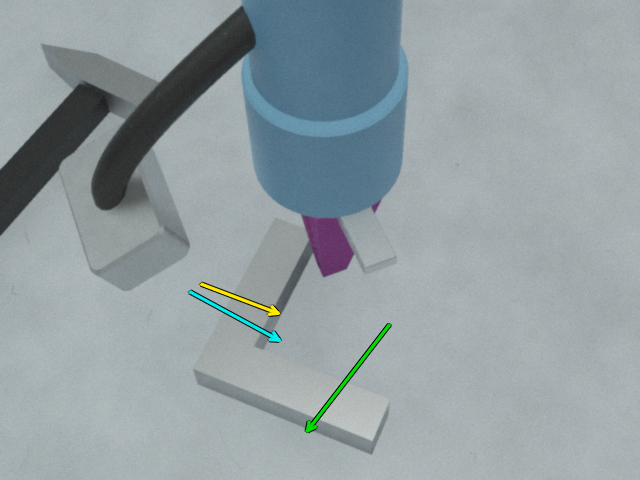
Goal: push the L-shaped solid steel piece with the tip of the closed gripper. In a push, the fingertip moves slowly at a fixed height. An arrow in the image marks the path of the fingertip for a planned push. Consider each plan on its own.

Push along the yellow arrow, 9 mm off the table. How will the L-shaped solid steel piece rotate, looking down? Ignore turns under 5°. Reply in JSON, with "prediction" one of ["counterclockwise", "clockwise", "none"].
{"prediction": "clockwise"}

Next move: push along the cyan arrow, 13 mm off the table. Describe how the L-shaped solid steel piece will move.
It slides along with almost no turn.

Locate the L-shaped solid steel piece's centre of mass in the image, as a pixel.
(279, 345)
